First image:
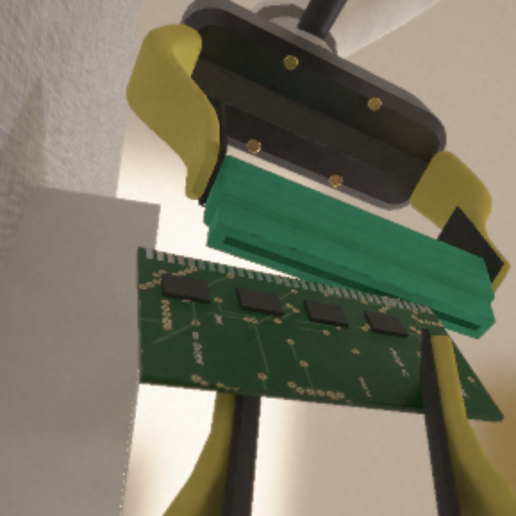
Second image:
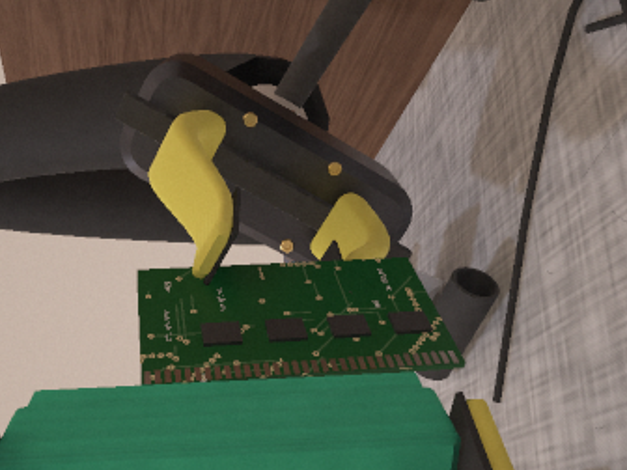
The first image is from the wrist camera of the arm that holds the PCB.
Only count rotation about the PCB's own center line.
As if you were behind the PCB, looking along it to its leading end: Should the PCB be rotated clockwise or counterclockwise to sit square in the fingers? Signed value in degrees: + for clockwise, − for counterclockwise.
-26
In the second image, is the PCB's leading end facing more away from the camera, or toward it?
Toward
